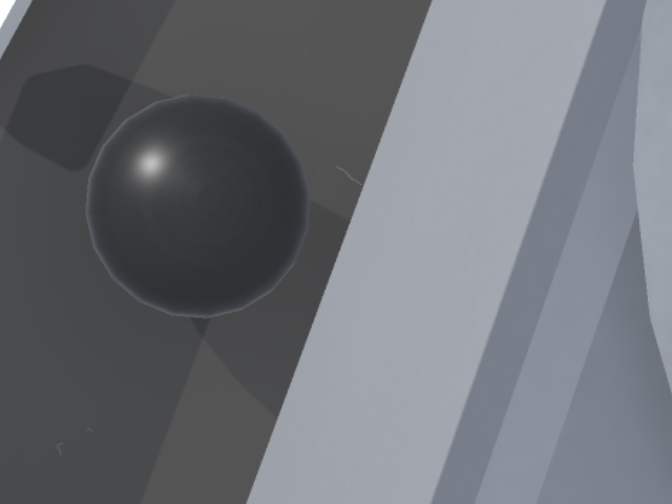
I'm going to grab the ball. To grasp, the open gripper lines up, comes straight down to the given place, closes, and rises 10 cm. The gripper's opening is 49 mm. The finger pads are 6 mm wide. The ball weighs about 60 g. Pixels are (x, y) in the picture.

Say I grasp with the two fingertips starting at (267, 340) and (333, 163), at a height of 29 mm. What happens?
A finger catches its edge, and pushes it aside.
